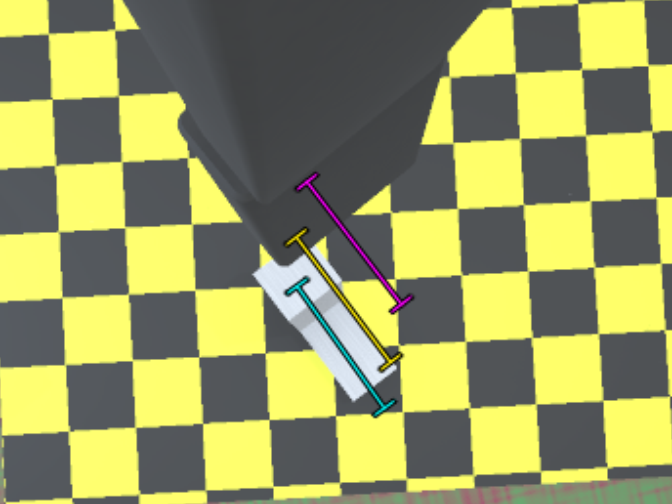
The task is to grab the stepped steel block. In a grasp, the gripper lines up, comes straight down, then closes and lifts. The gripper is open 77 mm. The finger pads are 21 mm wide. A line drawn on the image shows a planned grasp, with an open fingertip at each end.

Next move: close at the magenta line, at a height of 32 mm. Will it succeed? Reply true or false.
false
